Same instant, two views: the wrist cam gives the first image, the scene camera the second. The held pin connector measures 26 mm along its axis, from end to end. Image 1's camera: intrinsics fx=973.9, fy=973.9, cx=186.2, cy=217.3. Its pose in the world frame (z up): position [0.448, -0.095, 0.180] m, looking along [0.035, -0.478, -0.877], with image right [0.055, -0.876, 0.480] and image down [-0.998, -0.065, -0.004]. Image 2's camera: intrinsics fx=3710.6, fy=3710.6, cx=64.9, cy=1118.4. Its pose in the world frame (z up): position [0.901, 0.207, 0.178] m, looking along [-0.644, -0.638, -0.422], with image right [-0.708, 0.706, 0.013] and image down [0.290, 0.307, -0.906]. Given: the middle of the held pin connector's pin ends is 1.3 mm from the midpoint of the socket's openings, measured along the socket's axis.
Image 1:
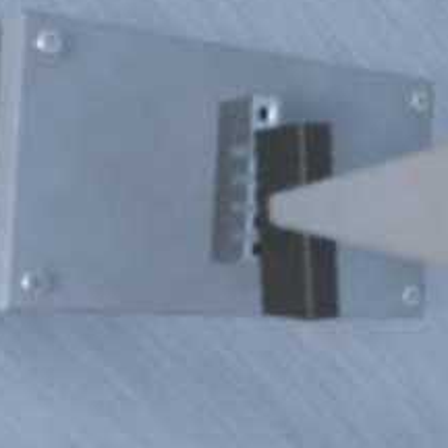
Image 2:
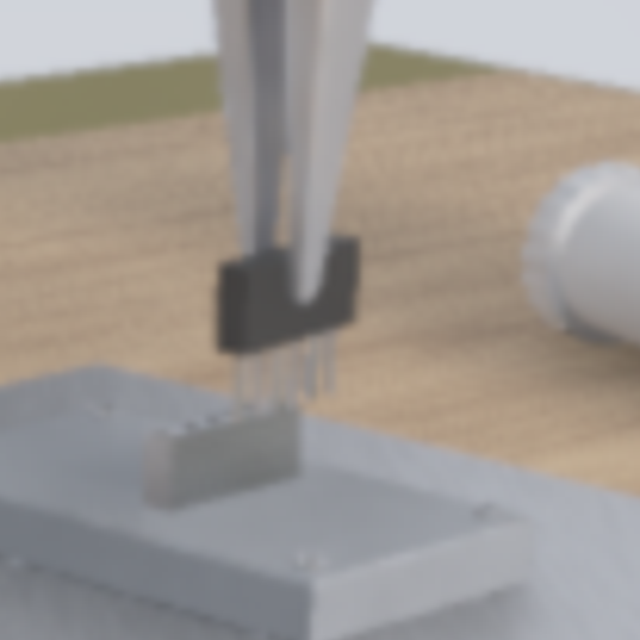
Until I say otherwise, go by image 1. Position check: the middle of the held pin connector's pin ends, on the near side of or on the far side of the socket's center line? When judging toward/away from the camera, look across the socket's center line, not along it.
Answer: Near side
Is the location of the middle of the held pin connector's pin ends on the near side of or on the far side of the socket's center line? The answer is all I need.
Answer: Near side
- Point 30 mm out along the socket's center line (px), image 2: [230, 230]
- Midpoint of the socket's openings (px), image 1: [261, 181]
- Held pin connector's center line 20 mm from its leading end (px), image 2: [288, 284]
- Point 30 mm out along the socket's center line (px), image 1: [364, 174]
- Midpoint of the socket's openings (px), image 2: [224, 417]
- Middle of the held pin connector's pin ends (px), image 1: [237, 221]
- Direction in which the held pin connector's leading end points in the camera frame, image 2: [-0.02, 0.91, 0.42]
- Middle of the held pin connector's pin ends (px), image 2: [283, 407]
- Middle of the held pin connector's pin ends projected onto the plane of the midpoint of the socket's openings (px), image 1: [233, 221]
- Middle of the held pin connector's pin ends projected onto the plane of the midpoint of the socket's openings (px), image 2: [283, 415]
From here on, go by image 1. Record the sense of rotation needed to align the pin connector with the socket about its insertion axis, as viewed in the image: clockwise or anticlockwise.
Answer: clockwise
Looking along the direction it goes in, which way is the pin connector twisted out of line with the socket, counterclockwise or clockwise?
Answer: It's twisted 7° counterclockwise out of line.
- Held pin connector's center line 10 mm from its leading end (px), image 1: [267, 221]
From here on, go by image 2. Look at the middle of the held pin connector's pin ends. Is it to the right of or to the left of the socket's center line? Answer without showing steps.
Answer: Right
